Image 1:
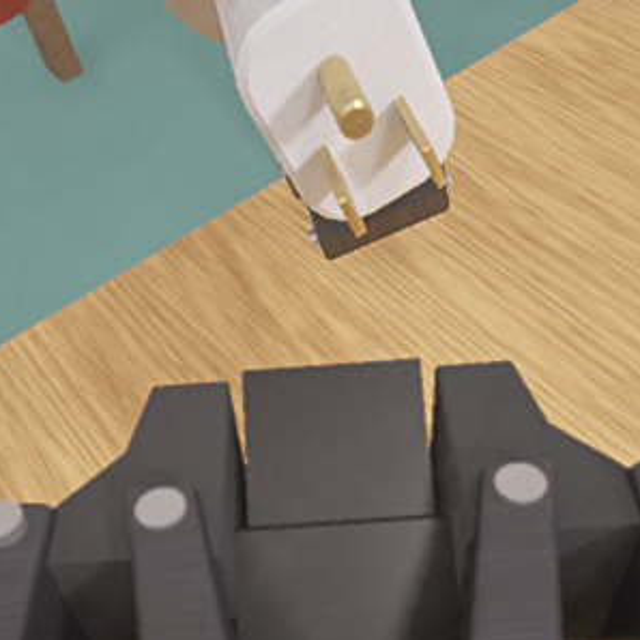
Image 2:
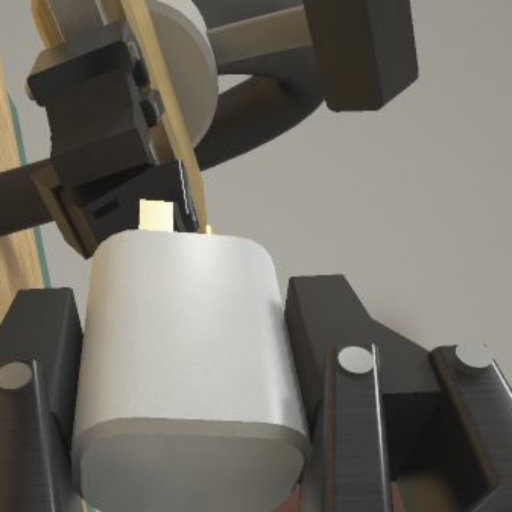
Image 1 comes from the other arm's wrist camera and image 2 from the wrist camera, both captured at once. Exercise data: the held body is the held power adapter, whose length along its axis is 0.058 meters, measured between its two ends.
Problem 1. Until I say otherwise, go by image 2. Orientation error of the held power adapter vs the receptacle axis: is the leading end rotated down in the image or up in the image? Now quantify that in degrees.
Up, 18°
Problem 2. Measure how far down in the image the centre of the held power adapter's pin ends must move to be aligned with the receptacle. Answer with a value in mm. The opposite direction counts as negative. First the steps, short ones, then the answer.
Leading end at (178, 231), receptacle at (133, 221)
Gap along the axis ≈ 31.7 mm
Pushed straight in, it lands at (118, 196)
Its miss has a component of 27.5 px up in the image
Scale that way ≈ 3.96 px/mm
Offset = 27.5 / 3.96 = 6.9 mm
Answer: 6.9
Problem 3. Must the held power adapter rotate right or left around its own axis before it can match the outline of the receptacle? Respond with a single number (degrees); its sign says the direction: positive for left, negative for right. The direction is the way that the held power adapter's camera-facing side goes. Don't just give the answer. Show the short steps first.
Across its leading end, its midline runs from (138, 228) to (217, 234)
Matched to the receptacle, that would run from (140, 241) to (216, 221)
So it's rolled about 23° right
Answer: 23
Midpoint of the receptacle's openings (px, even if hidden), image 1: (333, 396)
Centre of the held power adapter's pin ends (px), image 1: (377, 162)
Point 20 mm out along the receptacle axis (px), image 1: (322, 245)
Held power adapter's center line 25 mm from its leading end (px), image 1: (341, 86)
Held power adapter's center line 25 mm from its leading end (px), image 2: (182, 316)
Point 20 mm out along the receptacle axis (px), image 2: (169, 244)
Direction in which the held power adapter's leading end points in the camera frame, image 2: [-0.03, -0.76, 0.65]
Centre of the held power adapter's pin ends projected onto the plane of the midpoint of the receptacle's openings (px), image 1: (396, 394)
